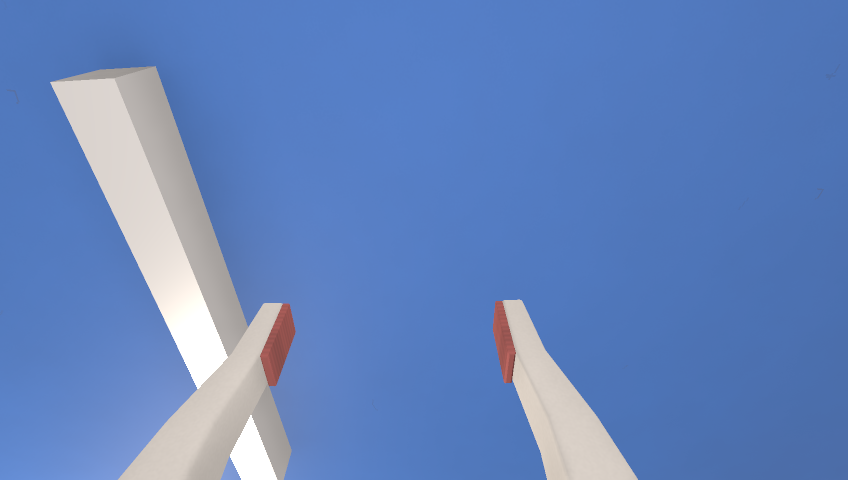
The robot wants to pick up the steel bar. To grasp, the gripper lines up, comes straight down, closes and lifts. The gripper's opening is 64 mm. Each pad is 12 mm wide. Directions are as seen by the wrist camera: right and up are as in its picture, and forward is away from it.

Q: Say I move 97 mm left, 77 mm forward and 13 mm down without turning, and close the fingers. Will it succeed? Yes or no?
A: Yes

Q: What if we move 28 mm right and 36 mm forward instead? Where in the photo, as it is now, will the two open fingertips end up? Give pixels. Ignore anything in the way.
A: (390, 301) and (548, 299)

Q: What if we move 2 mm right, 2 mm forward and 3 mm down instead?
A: (301, 324) and (499, 321)

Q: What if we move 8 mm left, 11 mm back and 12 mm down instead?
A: (255, 366) and (474, 363)

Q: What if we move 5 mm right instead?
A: (310, 317) and (510, 314)

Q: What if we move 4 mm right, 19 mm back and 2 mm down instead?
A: (285, 336) and (518, 333)

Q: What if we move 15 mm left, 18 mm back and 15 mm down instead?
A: (220, 382) and (451, 378)

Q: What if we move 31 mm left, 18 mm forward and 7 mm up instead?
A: (222, 287) and (399, 285)
